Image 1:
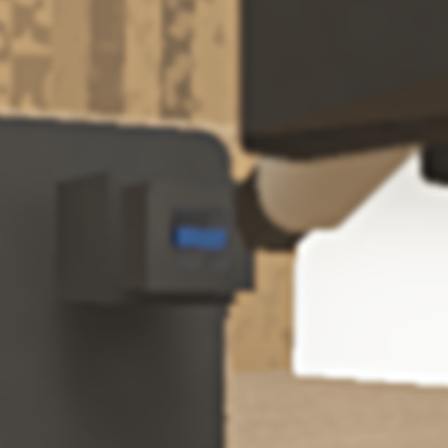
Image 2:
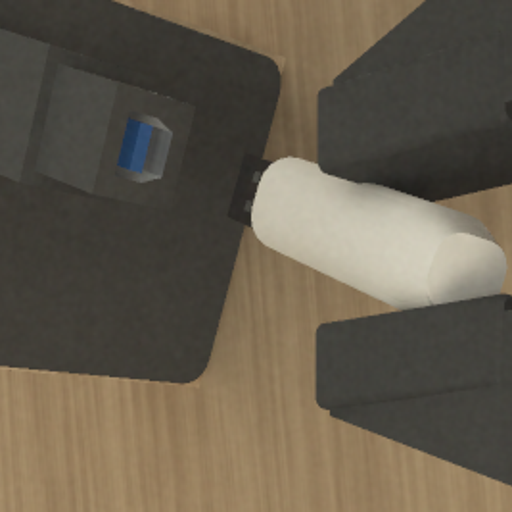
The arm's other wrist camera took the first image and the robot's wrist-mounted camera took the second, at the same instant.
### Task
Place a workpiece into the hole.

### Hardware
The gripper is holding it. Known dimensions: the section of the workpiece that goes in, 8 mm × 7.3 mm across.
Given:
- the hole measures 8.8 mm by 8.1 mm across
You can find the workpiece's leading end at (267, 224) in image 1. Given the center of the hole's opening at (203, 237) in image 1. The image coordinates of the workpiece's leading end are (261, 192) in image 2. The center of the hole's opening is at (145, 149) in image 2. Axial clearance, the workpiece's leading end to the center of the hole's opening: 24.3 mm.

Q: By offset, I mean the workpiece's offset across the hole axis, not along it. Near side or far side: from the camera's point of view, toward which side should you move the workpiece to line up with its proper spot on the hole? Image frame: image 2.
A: Far side
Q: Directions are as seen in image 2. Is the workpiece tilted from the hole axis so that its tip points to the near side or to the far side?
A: Far side
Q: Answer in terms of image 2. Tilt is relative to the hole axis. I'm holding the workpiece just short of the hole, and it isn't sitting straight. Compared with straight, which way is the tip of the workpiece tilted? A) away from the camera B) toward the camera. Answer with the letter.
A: A
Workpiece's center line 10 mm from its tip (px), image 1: (297, 189)
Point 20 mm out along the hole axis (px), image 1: (254, 234)
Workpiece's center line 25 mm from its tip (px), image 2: (347, 227)
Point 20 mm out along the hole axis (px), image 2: (244, 185)
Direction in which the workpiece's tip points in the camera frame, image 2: [-0.46, -0.37, 0.81]
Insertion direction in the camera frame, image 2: [-0.73, -0.39, 0.56]
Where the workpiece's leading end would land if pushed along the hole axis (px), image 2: (139, 148)
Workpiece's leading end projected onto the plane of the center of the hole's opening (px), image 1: (203, 229)
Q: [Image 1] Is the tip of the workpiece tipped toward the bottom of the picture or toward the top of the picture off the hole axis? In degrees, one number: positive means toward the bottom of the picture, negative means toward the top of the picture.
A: +21
